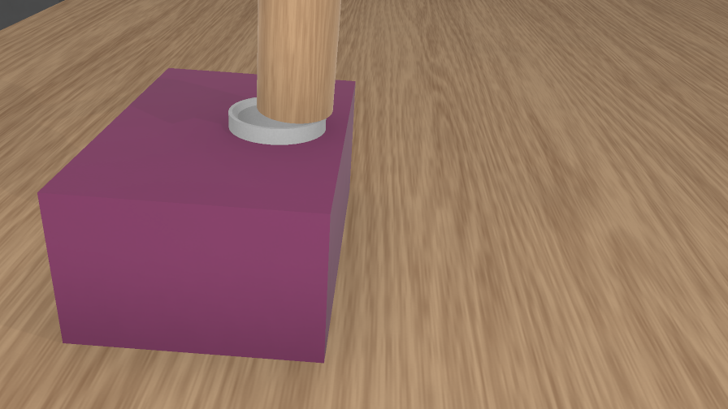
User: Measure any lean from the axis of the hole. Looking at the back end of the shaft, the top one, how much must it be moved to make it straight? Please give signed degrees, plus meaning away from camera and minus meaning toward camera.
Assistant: +5°
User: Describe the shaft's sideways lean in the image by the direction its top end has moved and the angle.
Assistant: Right, 2°
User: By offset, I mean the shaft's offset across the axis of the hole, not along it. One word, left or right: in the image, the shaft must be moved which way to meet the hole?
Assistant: left
